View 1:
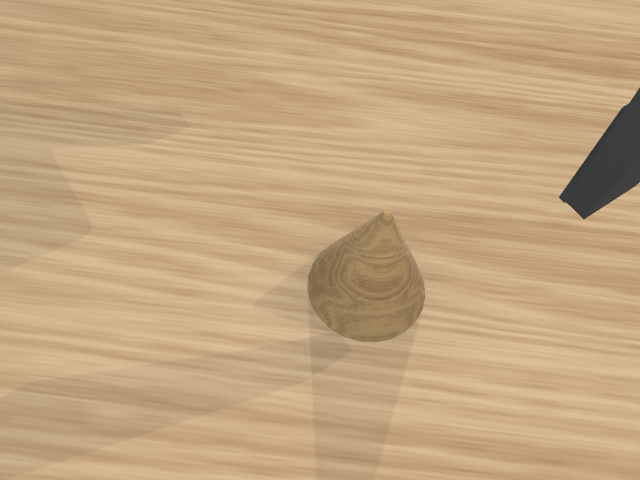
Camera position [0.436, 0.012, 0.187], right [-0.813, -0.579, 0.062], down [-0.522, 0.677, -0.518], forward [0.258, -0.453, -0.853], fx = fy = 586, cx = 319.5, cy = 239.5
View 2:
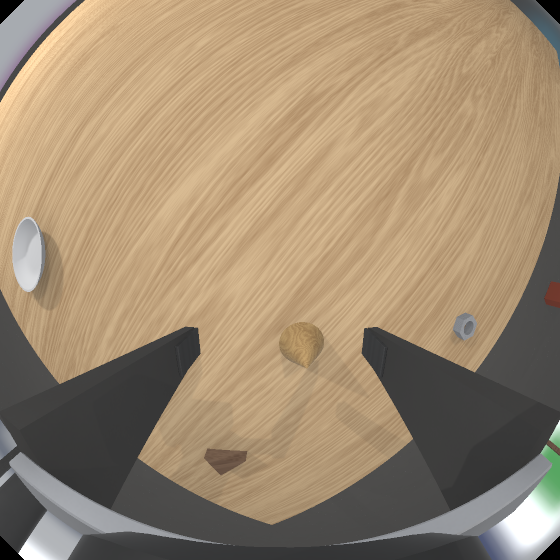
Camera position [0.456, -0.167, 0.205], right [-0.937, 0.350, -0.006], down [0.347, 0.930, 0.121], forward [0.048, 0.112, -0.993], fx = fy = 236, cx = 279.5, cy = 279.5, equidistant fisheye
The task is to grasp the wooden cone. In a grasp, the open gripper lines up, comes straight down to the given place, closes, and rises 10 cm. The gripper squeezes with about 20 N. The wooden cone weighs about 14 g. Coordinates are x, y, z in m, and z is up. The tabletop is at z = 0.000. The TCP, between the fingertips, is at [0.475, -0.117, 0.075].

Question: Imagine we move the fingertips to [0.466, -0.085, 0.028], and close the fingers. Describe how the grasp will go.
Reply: It's held firmly, and lifts cleanly.

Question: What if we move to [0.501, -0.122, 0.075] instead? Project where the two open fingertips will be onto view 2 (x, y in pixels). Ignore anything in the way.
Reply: [163, 344] and [320, 350]

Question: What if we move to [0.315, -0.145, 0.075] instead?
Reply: [424, 210] and [511, 227]

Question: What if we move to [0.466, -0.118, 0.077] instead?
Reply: [210, 336] and [375, 335]

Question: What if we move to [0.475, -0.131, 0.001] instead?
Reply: [220, 296] and [331, 297]

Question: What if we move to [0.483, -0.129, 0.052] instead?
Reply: [193, 317] and [336, 318]

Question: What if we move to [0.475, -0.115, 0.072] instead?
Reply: [202, 342] and [362, 342]

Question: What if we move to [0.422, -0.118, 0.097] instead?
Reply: [280, 322] and [452, 315]

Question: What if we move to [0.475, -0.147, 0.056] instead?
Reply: [191, 291] and [341, 291]
